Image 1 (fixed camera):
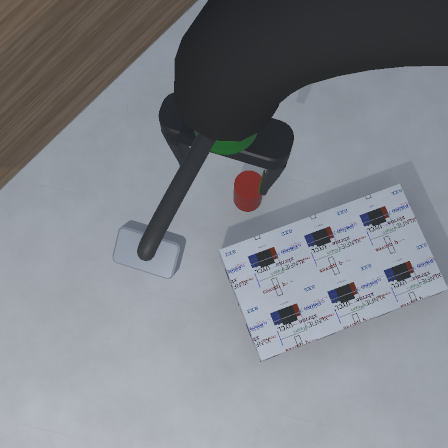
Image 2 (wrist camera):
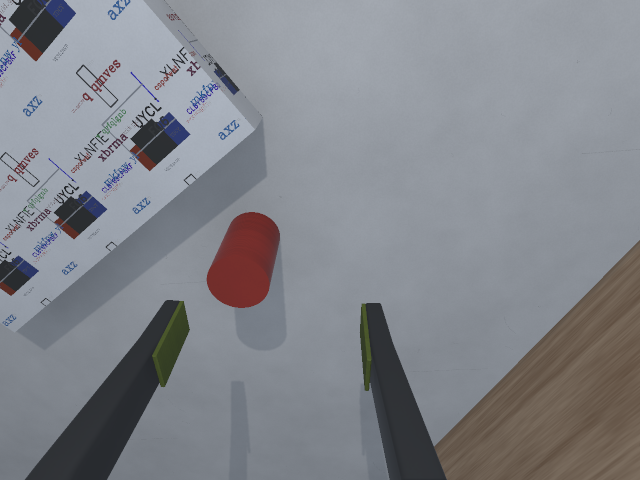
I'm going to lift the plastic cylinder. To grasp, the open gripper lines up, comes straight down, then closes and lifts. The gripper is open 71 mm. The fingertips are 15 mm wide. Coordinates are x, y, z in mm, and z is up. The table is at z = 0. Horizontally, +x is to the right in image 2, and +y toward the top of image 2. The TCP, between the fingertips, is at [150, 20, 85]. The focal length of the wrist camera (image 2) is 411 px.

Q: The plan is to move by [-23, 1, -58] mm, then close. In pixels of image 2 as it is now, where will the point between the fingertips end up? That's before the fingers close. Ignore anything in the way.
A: [243, 242]

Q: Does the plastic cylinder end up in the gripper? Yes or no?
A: Yes
